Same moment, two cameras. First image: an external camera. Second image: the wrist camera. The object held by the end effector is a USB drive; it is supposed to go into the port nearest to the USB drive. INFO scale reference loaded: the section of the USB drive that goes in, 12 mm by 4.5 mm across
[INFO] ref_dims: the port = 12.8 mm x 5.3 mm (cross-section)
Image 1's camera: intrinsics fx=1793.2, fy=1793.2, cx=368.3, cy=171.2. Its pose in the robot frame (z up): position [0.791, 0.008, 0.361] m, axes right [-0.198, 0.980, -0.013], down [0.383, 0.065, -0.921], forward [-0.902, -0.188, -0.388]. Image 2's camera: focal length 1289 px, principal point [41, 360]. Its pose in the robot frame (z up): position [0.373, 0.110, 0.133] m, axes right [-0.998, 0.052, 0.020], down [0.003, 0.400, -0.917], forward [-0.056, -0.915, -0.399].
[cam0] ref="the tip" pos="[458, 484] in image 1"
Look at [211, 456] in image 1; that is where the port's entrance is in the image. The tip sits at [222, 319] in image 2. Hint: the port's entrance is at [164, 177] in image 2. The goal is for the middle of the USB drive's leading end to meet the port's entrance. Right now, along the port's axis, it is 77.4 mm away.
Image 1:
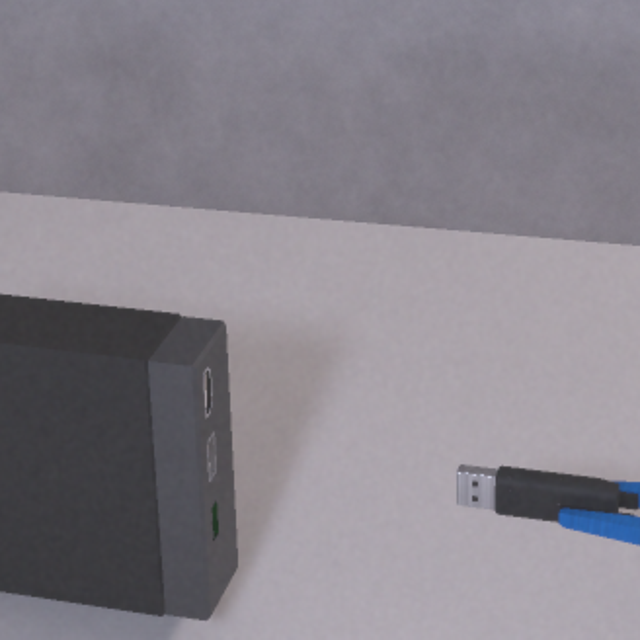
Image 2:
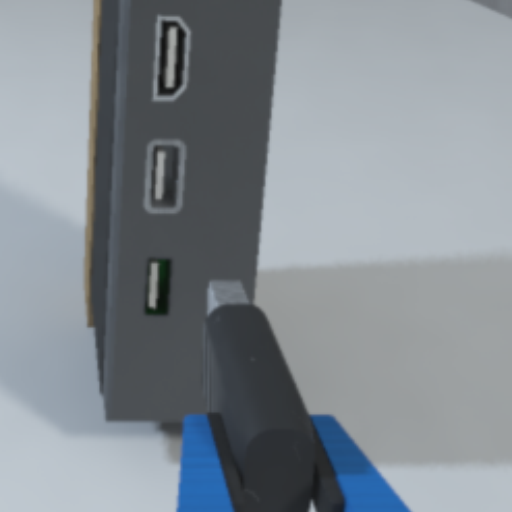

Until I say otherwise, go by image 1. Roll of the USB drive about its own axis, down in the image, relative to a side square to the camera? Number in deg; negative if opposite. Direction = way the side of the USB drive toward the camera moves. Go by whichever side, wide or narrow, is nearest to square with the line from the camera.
34.9
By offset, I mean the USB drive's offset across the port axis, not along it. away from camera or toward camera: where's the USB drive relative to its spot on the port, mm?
away from camera, 1.2 mm
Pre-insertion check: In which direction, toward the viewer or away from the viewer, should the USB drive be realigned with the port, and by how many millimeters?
Toward the viewer, 1.2 mm
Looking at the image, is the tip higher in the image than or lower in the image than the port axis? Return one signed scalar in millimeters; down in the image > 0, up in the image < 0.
-1.3
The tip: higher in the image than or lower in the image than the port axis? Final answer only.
higher
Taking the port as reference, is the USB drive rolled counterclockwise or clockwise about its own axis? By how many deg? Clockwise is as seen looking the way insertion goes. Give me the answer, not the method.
1.6 degrees counterclockwise
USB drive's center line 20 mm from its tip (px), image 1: [524, 493]
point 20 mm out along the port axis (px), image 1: [273, 465]
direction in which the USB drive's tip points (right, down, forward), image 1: [-0.97, -0.09, 0.24]
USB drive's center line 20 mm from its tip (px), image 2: [242, 377]
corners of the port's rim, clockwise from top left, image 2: [153, 145], [180, 145], [176, 208], [149, 207]
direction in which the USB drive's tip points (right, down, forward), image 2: [0.00, -0.40, 0.92]
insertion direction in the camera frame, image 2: [0.00, -0.40, 0.92]
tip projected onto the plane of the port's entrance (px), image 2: [173, 175]
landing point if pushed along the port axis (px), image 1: [213, 453]
